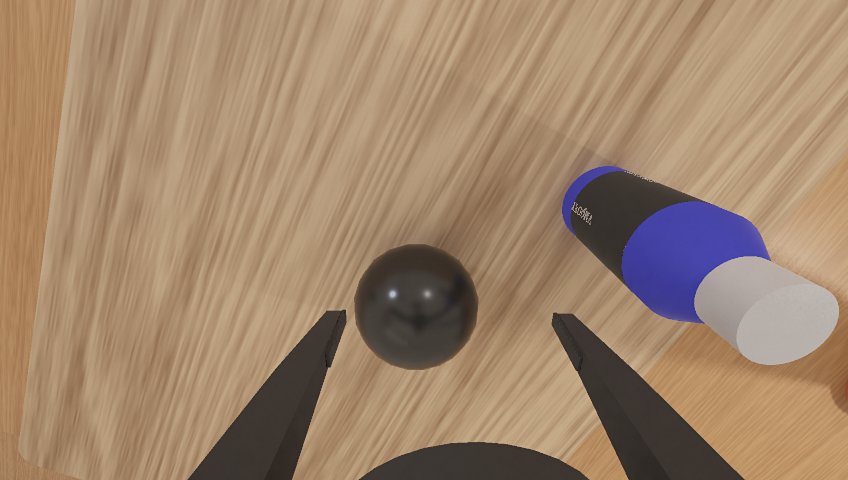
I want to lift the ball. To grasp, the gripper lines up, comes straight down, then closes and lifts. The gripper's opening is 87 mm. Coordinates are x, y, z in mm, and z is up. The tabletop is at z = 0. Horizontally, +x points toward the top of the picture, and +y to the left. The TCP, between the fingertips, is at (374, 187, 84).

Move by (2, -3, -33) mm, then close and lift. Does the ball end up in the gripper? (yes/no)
no

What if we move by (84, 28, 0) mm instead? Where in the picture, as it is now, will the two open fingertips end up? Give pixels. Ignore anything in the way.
(244, 105) and (499, 108)

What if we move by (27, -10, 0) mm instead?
(366, 257) and (586, 259)
